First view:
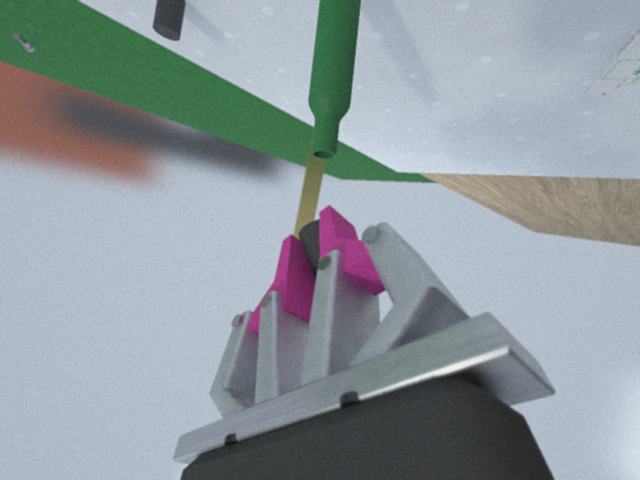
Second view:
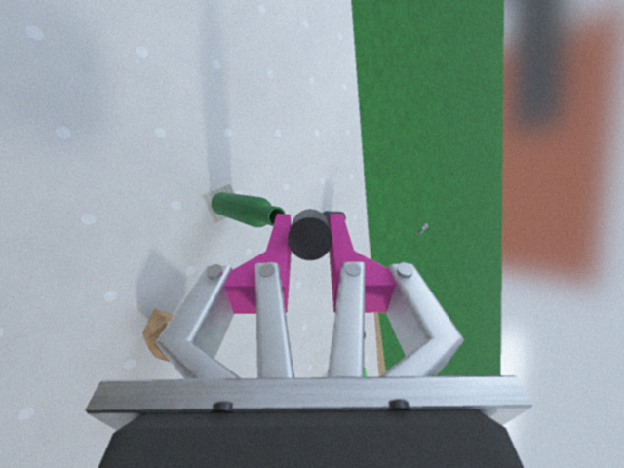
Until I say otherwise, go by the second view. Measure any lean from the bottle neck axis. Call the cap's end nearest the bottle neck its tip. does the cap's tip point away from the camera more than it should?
yes
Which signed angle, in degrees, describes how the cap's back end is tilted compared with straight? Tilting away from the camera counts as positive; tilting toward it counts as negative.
-33°
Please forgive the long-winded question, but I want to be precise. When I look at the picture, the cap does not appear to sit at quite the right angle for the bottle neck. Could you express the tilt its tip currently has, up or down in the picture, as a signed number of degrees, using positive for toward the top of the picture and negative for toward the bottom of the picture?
+11°
